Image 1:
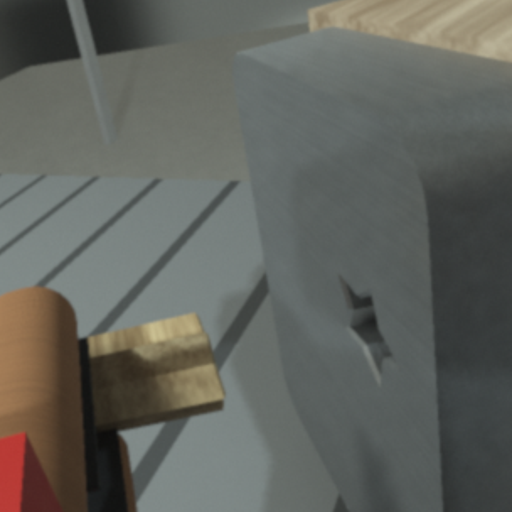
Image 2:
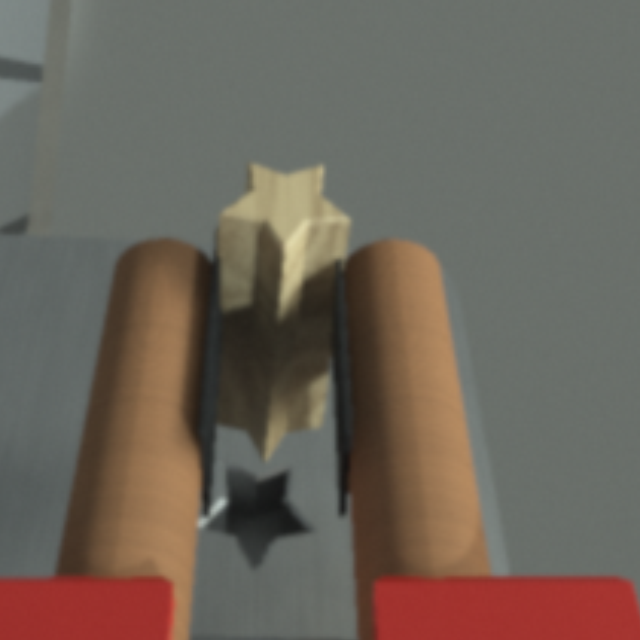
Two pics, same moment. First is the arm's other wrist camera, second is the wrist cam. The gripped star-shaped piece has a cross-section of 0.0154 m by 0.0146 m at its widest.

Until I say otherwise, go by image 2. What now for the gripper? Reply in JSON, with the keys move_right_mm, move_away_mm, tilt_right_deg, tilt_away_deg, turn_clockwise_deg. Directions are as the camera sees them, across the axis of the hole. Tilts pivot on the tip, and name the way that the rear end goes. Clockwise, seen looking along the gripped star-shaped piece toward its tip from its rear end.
{"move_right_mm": -0.1, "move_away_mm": -0.1, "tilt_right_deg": 0, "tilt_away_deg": 0, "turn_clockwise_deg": 0}
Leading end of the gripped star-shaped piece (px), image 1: (212, 360)
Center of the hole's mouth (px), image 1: (364, 328)
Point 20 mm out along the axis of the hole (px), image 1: (234, 356)
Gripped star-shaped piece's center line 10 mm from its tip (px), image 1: (150, 374)
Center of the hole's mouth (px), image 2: (256, 509)
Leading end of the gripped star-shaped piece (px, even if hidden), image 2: (265, 410)
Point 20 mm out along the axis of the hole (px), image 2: (263, 426)
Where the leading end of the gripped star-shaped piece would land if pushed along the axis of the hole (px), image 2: (256, 509)
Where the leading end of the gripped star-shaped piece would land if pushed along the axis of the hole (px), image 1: (364, 327)
